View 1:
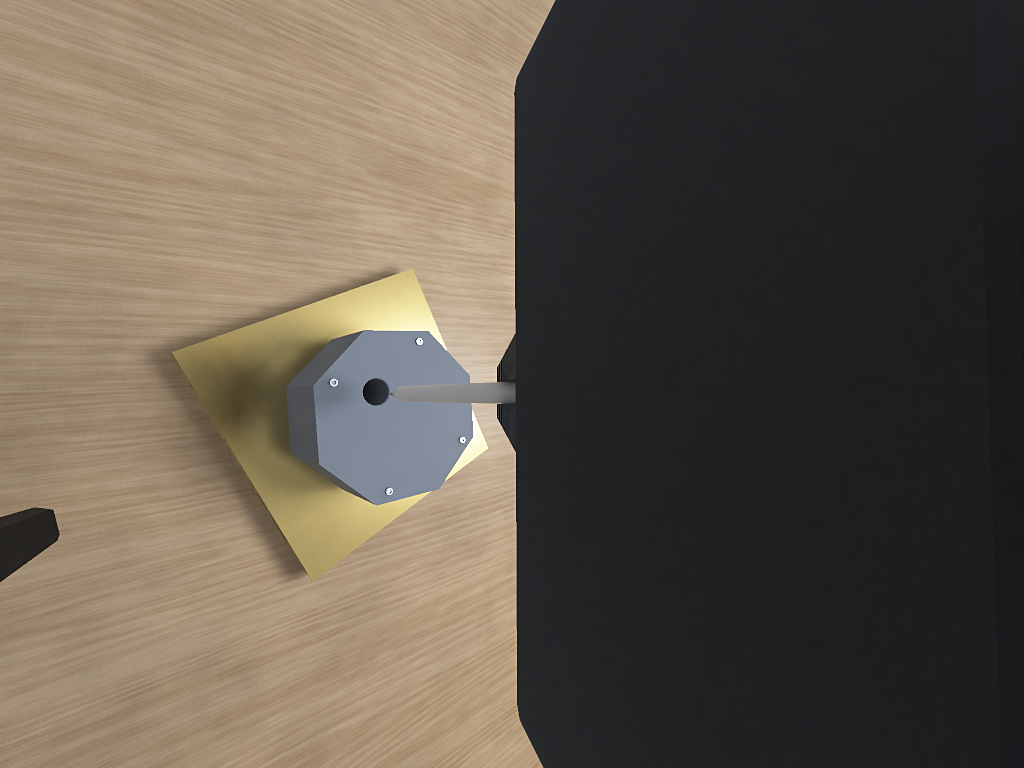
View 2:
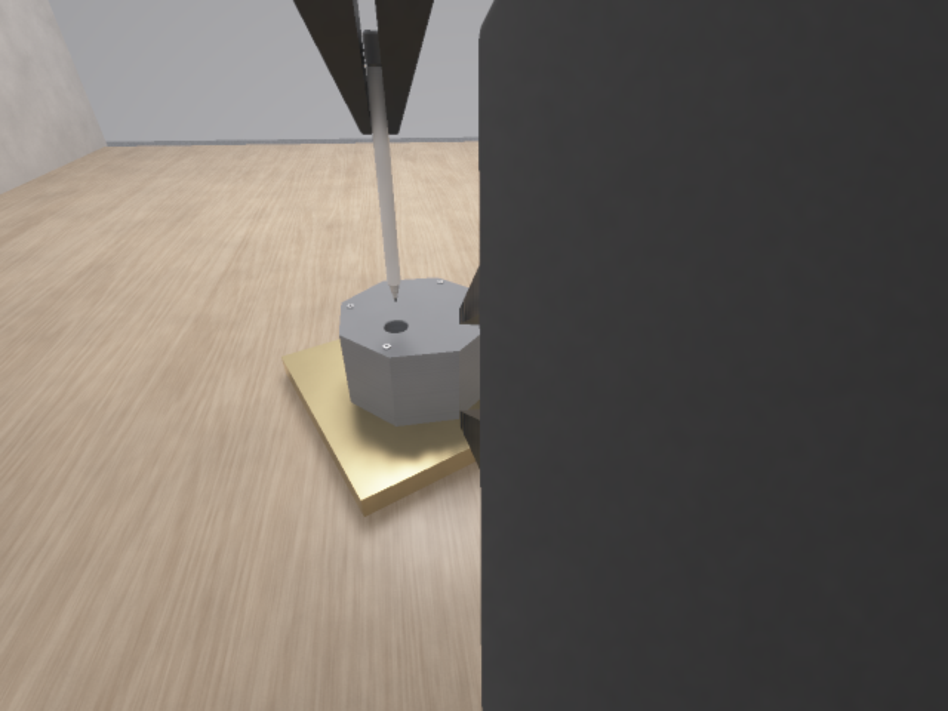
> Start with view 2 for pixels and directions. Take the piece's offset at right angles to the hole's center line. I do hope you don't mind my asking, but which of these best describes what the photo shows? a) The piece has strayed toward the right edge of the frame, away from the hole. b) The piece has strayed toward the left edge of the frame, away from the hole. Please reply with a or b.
a
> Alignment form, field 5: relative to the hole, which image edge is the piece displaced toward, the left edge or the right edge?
Right edge
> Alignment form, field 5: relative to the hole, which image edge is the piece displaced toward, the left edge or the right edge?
Right edge
